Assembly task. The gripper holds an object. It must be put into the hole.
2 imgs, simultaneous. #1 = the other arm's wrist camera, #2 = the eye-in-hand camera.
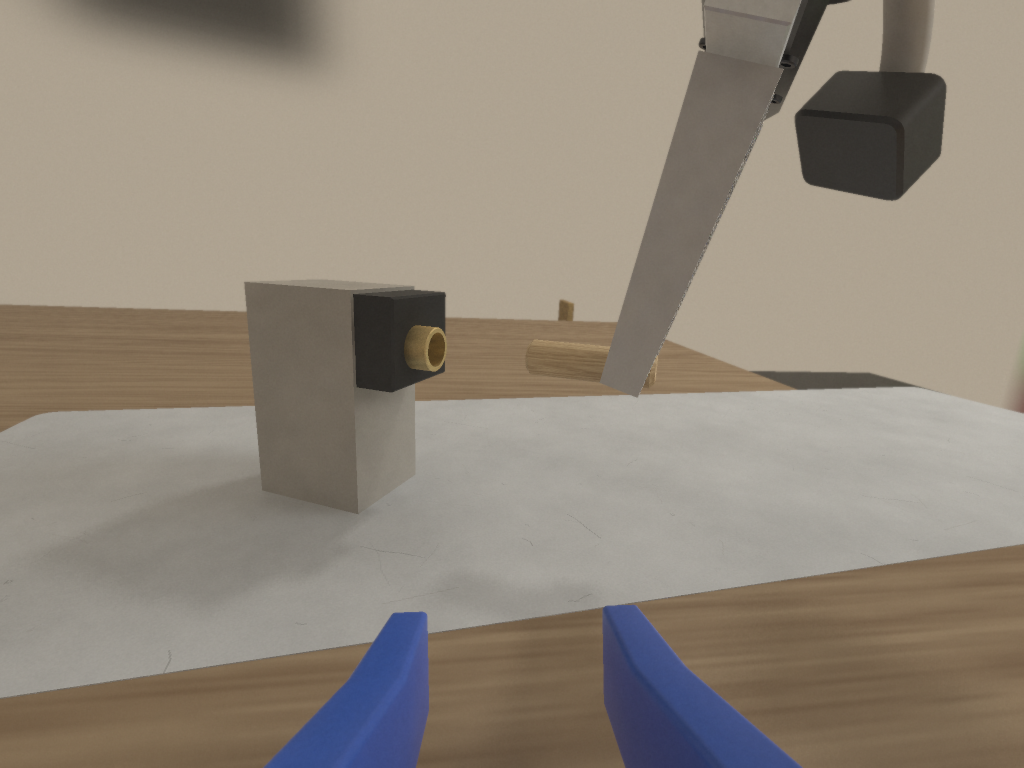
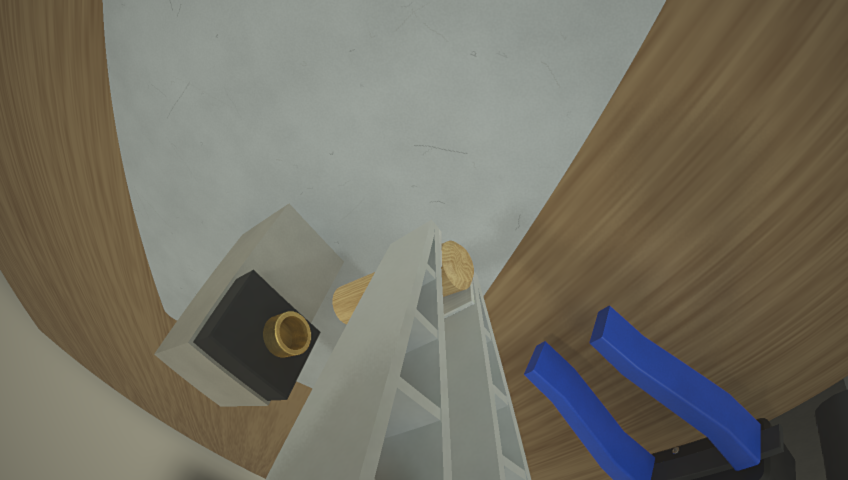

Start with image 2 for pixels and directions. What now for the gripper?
Move the object 4 mm down in the image and 3 mm away from the camera. Then guide it straight in.
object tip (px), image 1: (529, 356)
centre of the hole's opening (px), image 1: (436, 349)
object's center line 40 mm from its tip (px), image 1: (641, 368)
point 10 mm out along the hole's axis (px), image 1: (460, 352)
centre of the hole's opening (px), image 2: (293, 332)
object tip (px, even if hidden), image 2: (345, 306)
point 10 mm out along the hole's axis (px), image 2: (309, 328)
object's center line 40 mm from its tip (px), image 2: (446, 269)
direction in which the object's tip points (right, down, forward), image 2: [-0.75, 0.33, 0.57]
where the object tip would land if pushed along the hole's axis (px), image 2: (284, 325)
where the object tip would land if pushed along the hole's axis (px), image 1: (443, 346)
